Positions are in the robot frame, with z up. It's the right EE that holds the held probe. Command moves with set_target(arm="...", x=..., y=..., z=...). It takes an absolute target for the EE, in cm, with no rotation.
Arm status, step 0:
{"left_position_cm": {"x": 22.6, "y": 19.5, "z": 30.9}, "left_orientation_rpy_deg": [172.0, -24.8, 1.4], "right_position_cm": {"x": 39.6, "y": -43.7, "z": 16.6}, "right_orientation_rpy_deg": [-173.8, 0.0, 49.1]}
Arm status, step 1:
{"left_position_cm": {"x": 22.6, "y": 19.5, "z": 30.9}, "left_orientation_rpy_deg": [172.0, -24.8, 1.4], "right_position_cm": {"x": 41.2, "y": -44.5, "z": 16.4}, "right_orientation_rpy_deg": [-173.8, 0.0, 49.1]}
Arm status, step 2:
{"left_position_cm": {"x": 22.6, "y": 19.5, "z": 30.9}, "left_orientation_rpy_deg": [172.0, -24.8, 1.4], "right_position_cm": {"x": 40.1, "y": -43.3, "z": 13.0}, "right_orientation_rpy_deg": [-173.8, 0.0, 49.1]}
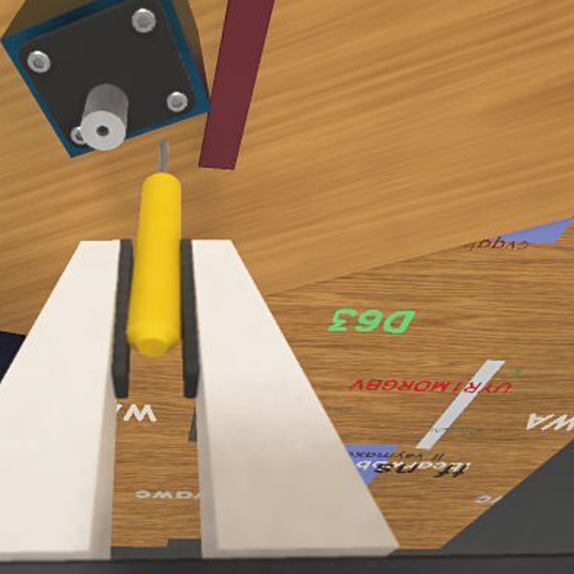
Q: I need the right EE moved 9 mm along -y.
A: set_target(arm="right", x=40.1, y=-44.2, z=13.0)
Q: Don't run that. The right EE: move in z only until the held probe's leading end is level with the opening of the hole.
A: set_target(arm="right", x=40.1, y=-43.3, z=13.0)
